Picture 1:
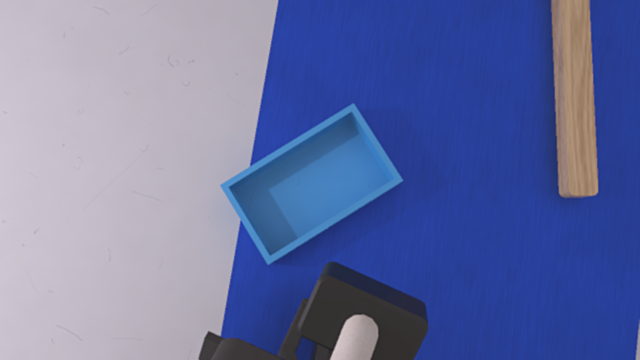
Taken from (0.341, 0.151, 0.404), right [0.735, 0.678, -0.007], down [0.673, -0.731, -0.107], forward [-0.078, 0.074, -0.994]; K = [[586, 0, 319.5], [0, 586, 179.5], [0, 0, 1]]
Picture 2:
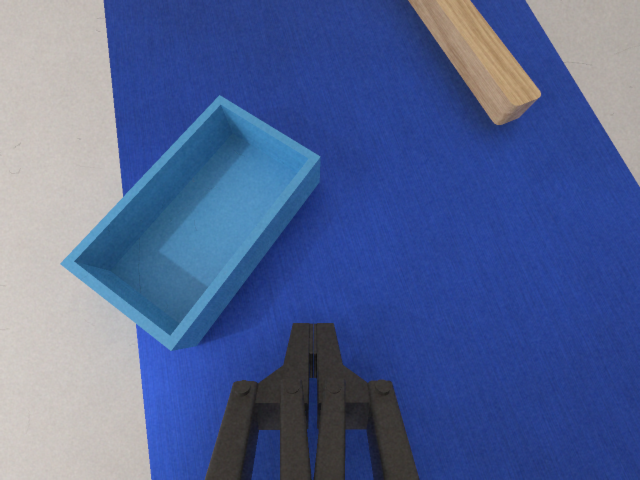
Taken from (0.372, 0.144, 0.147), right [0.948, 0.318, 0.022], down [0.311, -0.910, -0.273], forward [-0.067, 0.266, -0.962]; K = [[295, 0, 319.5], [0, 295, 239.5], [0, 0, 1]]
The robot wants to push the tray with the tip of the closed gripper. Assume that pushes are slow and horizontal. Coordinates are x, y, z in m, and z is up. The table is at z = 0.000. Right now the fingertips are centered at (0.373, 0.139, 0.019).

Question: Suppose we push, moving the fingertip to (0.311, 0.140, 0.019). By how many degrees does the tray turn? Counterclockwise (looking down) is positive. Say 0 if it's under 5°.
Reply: -23
